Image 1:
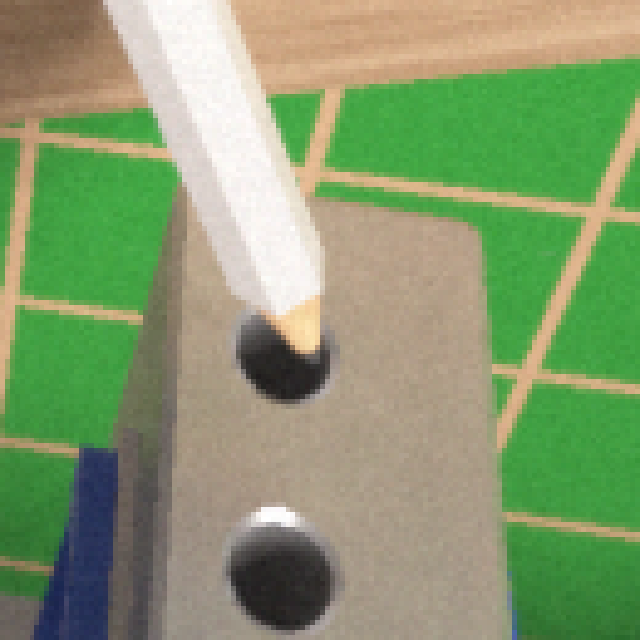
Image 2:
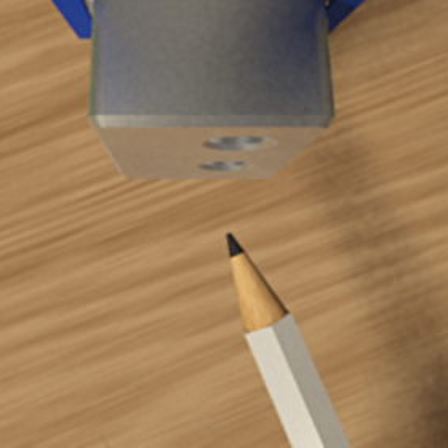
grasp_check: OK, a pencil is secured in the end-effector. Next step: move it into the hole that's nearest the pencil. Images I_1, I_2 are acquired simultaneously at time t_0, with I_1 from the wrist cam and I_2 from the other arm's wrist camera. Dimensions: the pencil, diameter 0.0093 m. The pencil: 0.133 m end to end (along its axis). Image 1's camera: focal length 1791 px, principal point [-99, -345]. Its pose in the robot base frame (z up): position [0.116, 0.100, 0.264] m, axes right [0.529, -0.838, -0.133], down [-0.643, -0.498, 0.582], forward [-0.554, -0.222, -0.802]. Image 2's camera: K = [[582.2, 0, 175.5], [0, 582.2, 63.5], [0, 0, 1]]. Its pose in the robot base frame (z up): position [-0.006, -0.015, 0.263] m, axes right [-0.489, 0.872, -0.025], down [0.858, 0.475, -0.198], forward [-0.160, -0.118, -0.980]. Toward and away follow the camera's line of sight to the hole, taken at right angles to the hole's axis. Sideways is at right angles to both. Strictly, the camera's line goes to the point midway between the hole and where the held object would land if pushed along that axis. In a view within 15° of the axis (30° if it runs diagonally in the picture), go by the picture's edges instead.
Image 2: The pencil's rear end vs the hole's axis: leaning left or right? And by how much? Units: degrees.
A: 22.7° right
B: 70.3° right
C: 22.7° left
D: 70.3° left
A

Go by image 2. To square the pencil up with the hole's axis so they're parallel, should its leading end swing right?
yes

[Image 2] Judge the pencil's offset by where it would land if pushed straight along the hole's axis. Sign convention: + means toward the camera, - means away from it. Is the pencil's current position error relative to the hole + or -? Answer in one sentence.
The error is +.

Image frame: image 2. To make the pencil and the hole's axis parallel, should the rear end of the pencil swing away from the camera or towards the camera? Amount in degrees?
6.1° towards
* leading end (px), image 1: [314, 360]
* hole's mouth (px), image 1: [284, 350]
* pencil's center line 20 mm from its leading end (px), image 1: [264, 239]
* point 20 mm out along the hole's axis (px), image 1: [321, 255]
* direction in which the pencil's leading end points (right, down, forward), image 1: [0.35, 0.76, 0.55]
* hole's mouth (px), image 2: [227, 166]
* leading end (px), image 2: [228, 233]
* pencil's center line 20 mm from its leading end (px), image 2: [279, 351]
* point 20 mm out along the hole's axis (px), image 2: [230, 280]
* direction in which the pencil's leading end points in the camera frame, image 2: [-0.39, -0.89, 0.23]
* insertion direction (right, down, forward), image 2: [0.00, -0.95, 0.32]
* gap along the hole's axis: 12.4 mm
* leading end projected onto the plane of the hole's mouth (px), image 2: [226, 160]
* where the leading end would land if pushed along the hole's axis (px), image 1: [291, 416]
